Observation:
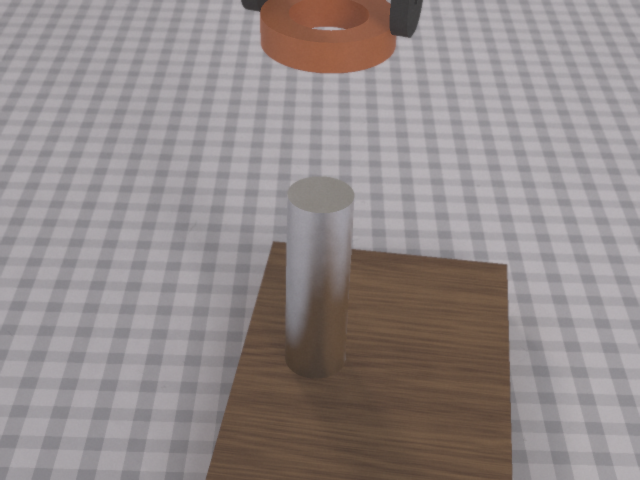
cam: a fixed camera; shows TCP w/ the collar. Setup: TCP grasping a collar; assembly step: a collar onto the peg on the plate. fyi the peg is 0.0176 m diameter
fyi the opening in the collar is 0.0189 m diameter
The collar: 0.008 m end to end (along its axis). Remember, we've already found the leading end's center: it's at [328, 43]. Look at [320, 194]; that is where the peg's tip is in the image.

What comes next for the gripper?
It's lined up and straight, so push it straight on.
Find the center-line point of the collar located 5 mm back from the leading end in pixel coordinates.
[328, 23]
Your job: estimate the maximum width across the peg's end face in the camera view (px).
67
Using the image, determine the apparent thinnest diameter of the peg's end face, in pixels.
37
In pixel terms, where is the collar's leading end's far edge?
[329, 15]
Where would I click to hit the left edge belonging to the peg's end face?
[287, 193]
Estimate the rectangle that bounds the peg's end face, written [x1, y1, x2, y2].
[287, 176, 354, 213]
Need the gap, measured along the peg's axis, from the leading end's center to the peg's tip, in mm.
42.6
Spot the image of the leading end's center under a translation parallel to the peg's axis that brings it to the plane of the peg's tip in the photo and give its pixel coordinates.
[322, 193]
